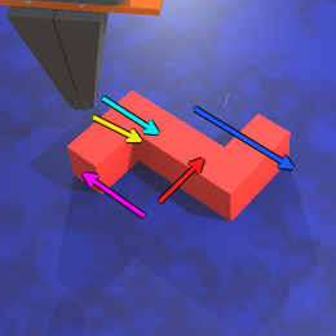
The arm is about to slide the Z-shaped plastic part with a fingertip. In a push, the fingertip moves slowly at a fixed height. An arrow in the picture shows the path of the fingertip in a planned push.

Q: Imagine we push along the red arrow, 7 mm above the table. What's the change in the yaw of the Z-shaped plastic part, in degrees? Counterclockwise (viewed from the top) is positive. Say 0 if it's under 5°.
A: 27
